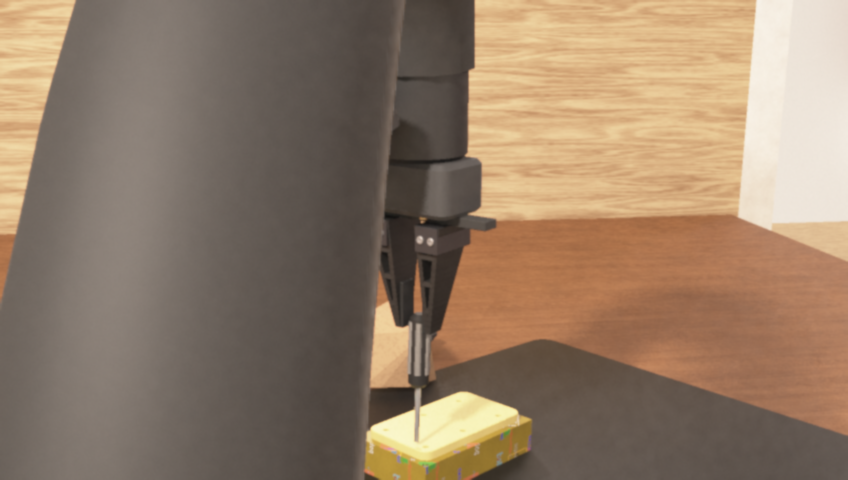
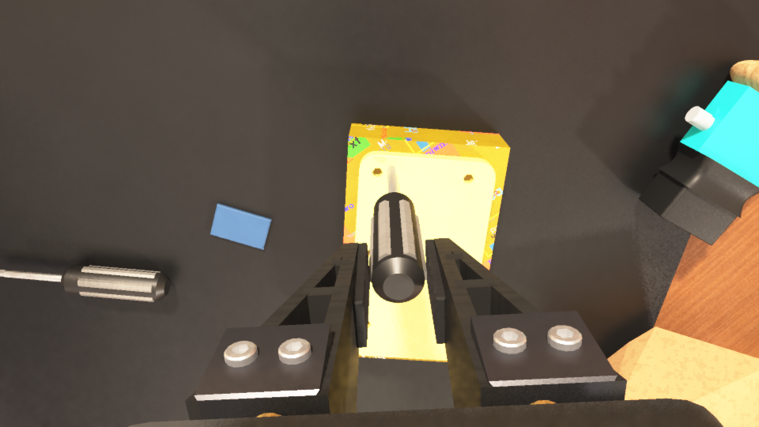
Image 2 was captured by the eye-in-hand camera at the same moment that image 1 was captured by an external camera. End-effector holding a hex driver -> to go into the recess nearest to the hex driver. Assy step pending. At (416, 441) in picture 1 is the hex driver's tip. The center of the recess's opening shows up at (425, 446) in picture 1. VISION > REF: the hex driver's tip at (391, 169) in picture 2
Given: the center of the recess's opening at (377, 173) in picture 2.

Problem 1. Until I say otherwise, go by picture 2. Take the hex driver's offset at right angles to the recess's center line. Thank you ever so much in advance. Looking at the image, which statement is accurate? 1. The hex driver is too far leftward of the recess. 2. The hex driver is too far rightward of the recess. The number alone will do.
2
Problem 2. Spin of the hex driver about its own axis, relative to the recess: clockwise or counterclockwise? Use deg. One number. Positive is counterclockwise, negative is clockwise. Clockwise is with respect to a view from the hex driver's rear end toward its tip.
-1
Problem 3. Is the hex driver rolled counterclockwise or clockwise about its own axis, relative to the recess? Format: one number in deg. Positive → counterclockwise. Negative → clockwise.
-1
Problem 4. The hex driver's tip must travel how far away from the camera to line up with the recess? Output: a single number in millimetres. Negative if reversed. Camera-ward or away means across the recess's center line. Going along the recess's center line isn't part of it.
3
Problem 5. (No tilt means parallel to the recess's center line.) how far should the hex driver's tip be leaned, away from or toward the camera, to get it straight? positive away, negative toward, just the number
+2°
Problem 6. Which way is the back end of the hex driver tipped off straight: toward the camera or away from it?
The back end is tipped away from the camera.
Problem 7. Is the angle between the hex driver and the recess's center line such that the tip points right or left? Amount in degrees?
0°
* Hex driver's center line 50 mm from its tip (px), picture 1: (418, 371)
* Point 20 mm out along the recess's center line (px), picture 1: (426, 418)
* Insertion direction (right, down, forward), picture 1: [-0.01, 0.97, 0.22]
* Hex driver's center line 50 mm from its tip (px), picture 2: (394, 221)
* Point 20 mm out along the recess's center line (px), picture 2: (376, 189)
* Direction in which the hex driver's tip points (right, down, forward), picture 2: [-0.01, -0.42, 0.91]
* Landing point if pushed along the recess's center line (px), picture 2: (391, 167)
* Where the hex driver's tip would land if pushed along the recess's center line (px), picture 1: (416, 445)
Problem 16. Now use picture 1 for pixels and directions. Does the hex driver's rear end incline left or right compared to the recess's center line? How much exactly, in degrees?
Right, 1°
